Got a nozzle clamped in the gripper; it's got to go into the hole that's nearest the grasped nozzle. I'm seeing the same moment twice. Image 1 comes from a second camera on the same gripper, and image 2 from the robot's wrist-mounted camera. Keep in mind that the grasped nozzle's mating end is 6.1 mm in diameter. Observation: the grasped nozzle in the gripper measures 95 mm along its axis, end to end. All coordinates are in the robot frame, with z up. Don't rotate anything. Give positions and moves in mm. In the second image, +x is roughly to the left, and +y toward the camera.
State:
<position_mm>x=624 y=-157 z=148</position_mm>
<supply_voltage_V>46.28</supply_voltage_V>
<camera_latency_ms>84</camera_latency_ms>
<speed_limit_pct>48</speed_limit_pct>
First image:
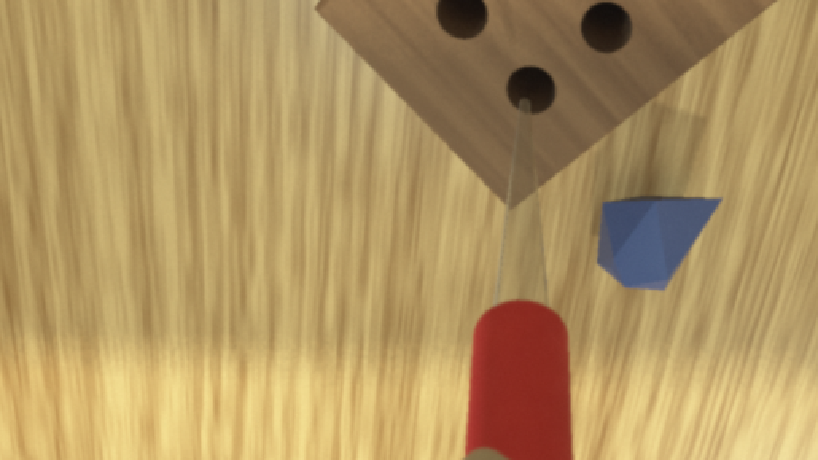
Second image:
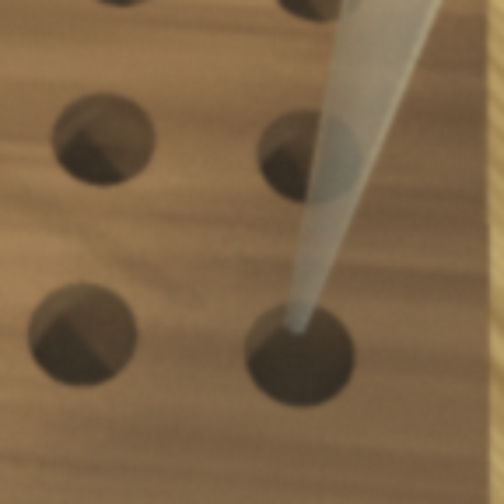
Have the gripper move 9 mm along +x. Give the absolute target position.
x=633 y=-157 z=148
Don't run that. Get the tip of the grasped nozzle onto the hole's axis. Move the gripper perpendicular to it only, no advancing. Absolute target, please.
x=624 y=-157 z=148
